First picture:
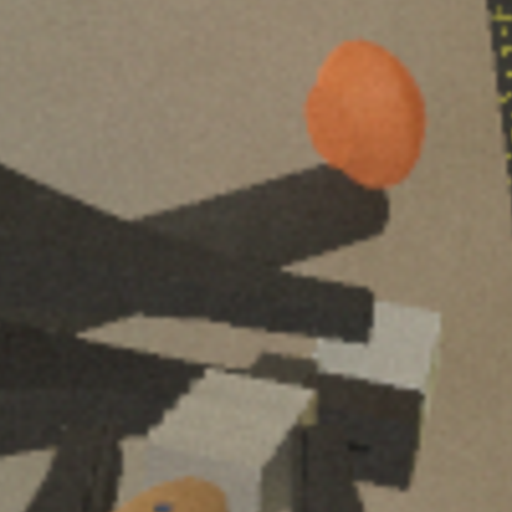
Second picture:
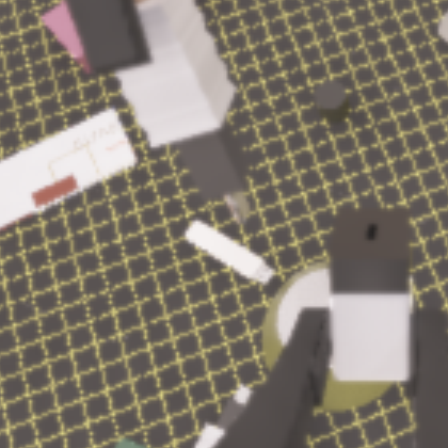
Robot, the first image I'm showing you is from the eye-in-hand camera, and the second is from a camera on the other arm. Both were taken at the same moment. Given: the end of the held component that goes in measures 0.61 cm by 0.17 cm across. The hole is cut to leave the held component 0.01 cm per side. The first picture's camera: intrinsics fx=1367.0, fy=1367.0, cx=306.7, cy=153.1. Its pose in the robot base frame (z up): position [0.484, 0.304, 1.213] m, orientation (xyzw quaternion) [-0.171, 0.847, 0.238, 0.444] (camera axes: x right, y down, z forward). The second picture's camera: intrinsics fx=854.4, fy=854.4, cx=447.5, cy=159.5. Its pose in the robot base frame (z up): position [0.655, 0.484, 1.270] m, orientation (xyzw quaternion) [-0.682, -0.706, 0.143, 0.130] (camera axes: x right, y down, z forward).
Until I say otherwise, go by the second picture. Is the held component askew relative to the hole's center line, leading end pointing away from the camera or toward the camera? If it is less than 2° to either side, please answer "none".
none
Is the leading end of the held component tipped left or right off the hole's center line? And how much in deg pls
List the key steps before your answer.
Leading end at [243, 215]
30 mm back along its center line: [173, 70]
If it were straight, that would be at [228, 59]
The difference has a component of 56.1 px left
At about 6.12 px/mm, that's 56.1 / 6.12 = 9.2 mm
Its tail end leans asin(9.2 / 30) = 18° that way, so its leading end points right
So: right, 18°
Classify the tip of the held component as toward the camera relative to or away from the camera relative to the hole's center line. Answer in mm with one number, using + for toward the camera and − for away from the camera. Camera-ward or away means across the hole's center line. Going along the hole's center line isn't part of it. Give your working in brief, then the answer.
The second picture: leading end at [243, 215], hole at [371, 231]
The first picture: leading end at [301, 362], hole at [352, 447]
Let g be the gap along the axis, d the offset away from the second picture's camera, and s the offset to the right in the second picture
s ≈ -23.9 mm
In the second picture it looks 3.8 mm out along the axis: 0.87 g + 0.5 d + 0.04 s = 3.8
In the first picture it looks -11.0 mm across the axis (right is positive): 0.95 d + 0.32 s = -11.0
Solving: g = 7.5 mm, d = -3.5 mm
So: 3.5
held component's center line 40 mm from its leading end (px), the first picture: [208, 486]
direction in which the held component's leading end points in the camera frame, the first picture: [0.28, -0.24, 0.93]
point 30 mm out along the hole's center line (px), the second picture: [368, 88]
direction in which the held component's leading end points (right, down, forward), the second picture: [0.28, 0.84, 0.47]
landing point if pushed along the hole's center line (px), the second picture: [246, 250]
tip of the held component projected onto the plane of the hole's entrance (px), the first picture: [313, 330]
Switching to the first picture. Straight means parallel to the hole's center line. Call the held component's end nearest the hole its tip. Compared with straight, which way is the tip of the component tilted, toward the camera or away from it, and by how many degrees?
Away from the camera, 16°
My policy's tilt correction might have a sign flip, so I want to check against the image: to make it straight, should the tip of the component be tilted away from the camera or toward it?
The tip should be tilted toward the camera.
